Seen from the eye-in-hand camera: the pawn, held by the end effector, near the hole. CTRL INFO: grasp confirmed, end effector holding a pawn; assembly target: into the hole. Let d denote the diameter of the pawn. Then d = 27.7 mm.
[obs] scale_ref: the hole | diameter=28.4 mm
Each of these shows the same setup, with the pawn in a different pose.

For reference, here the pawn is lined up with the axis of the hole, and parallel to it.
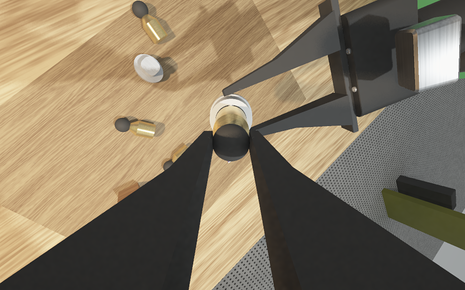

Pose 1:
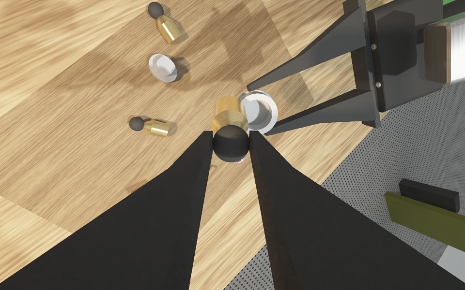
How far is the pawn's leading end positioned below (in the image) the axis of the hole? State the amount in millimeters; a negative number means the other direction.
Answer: -6

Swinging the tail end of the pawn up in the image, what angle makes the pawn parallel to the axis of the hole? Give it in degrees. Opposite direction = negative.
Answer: 13.2

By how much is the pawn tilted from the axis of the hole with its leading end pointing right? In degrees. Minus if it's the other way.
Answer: -1.6

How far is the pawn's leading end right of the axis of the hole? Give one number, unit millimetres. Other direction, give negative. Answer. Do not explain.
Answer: -25
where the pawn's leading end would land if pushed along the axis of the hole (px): (229, 109)

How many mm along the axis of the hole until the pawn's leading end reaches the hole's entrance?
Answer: Unclear at this size: about 1 to 21 mm. A closer look would settle it.

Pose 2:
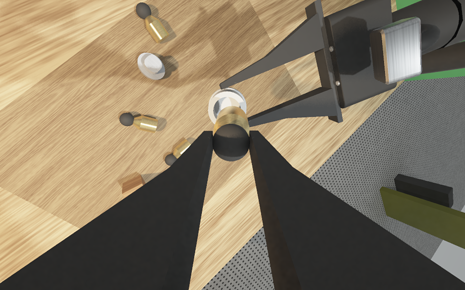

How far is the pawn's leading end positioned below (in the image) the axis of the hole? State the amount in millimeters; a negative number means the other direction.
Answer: 3

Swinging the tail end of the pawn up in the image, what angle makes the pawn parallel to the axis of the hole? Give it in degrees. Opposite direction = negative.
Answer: 0.0

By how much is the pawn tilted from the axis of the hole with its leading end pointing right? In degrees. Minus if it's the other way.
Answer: 1.2

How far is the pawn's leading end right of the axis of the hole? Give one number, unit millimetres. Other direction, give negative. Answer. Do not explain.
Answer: 5
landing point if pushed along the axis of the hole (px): (232, 113)

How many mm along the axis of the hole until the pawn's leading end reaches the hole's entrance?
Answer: Unclear from nearly end-on: about 21 to 42 mm. A look from the side would help.
